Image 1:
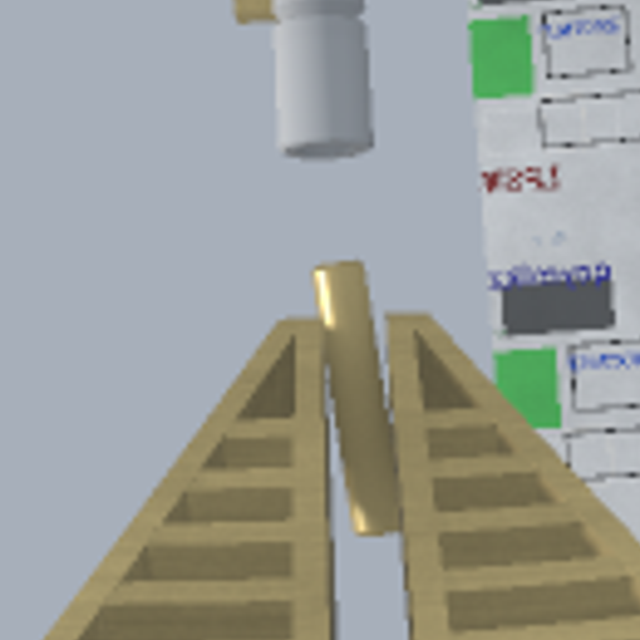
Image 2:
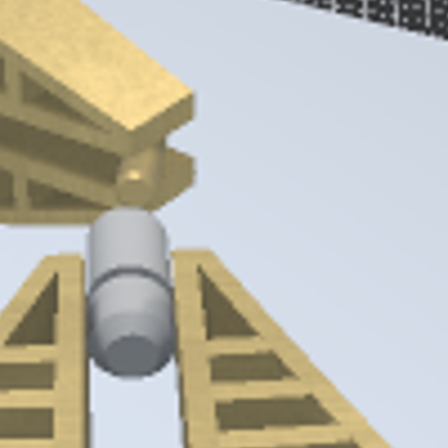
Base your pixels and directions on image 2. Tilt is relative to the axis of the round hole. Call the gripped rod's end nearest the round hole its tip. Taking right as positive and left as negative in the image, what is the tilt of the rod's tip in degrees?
-7°

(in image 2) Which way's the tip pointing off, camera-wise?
Toward the camera.

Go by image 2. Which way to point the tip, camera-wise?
Away from the camera.

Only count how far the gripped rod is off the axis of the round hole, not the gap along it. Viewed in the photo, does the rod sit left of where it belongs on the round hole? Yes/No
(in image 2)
No

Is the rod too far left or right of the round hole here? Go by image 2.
right

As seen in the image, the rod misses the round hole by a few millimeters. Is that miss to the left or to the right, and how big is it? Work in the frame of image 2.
To the right, 1.2 mm
